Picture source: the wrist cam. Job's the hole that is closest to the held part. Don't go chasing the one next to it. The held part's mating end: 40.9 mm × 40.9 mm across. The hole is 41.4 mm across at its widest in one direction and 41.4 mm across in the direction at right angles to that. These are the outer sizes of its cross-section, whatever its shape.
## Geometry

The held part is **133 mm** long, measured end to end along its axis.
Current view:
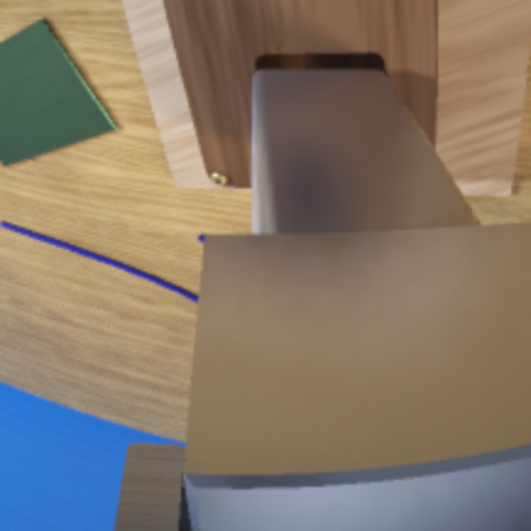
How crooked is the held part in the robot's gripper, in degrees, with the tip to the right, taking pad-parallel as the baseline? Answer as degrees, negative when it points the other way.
0
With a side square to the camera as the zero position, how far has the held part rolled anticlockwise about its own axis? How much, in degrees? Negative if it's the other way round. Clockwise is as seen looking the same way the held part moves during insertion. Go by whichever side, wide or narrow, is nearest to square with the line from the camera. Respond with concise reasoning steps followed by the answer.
Across its tip, its midline runs from [251, 131] to [381, 130]
Square to the camera, that would run from [254, 149] to [380, 113]
So it's rolled about 17° clockwise
=> -17
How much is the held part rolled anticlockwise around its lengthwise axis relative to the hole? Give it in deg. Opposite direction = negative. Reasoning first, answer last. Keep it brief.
Across its tip, its midline runs from [251, 131] to [381, 130]
Matched to the hole, that would run from [252, 140] to [381, 122]
So it's rolled about 8° clockwise
=> -8
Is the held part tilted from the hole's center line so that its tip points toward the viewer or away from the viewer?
away
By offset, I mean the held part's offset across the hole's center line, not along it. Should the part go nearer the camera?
No
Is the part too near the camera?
Yes
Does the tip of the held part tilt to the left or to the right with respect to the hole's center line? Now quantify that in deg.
12° left
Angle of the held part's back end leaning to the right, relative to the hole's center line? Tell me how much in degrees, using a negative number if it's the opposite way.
+12
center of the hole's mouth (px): [324, 109]
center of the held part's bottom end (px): [317, 131]
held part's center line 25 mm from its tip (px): [328, 171]
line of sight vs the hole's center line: 35°
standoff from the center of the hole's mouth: 14.9 mm
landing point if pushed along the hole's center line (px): [323, 104]
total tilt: 19°
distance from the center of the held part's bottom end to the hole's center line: 1.8 mm
